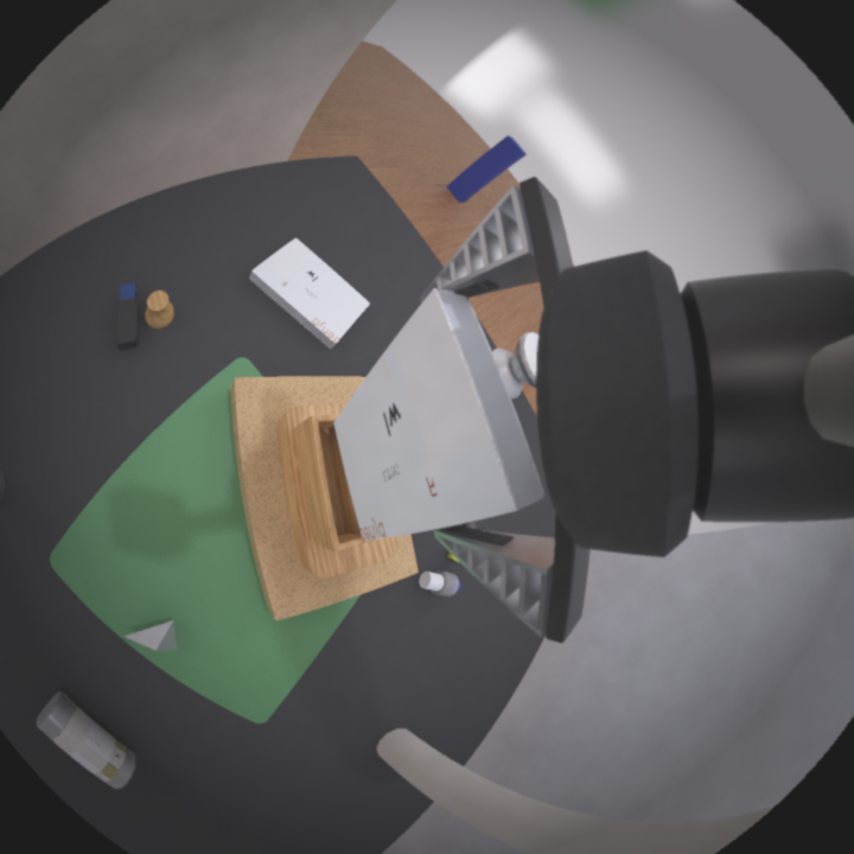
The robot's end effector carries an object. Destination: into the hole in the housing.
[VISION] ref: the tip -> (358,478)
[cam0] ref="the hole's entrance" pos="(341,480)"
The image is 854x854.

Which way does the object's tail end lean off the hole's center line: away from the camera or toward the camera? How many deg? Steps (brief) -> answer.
Tip at (358,478)
50 mm back along its center line: (396,451)
If it were straight, that would be at (411,471)
The difference has a component of 10.0 px toward the camera
At about 1.94 px/mm, that's 10.0 / 1.94 = 5.2 mm
Its tail end leans asin(5.2 / 50) = 6° that way, so its tip points away from the camera
So: 6° toward

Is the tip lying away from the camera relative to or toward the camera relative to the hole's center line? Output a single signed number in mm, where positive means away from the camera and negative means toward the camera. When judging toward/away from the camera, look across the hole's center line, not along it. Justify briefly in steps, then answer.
Tip at (358,478), hole at (341,480)
Gap along the axis ≈ 16.6 mm
Pushed straight in, it lands at (346,480)
Its miss has a component of 4.2 px away from the camera
Scale that way ≈ 1.52 px/mm
Offset = 4.2 / 1.52 = 2.8 mm
So: 2.8

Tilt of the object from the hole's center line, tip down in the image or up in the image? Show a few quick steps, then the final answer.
Tip at (358,478)
50 mm back along its center line: (396,451)
If it were straight, that would be at (411,471)
The difference has a component of 21.4 px up in the image
At about 2.37 px/mm, that's 21.4 / 2.37 = 9.0 mm
Its tail end leans asin(9.0 / 50) = 10° that way, so its tip points down in the image
So: Down

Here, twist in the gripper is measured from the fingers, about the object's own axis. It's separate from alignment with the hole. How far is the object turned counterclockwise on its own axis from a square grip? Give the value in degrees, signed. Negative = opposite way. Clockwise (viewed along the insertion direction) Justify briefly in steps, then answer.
Across its tip, its midline runs from (344,421) to (374,538)
Square in the fingers, that would run from (346,421) to (372,538)
So it's rolled about 2° counterclockwise
So: 2
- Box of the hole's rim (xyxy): [318, 419, 366, 544]
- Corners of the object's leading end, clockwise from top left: (333,422), (355,420), (385,535), (363,541)
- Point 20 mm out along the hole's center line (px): (356,478)
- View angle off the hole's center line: 24°
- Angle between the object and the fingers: 24°
